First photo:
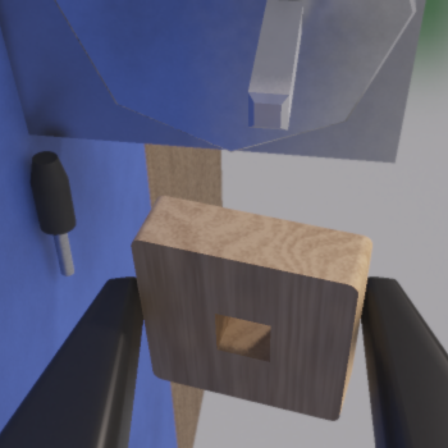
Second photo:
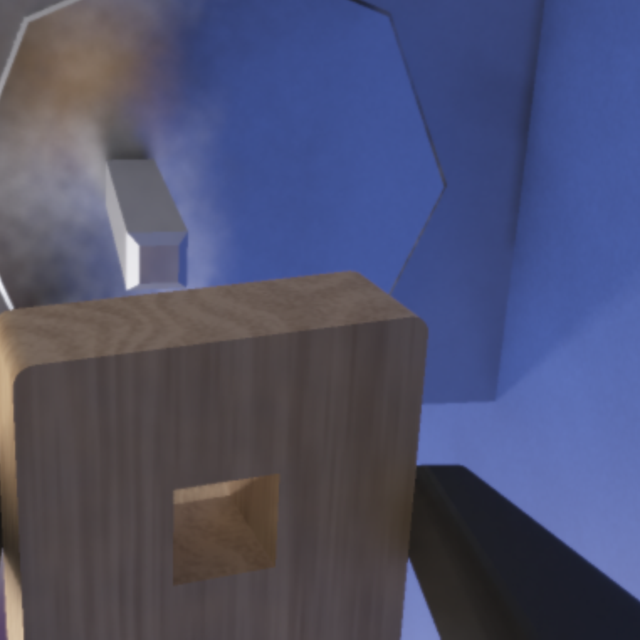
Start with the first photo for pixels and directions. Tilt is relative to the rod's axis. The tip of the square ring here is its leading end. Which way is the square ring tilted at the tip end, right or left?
Right
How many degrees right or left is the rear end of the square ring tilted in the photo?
10° left.
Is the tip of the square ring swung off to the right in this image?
Yes.
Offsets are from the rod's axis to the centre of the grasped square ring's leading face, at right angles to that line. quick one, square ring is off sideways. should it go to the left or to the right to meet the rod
to the left
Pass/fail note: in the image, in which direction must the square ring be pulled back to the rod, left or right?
Left
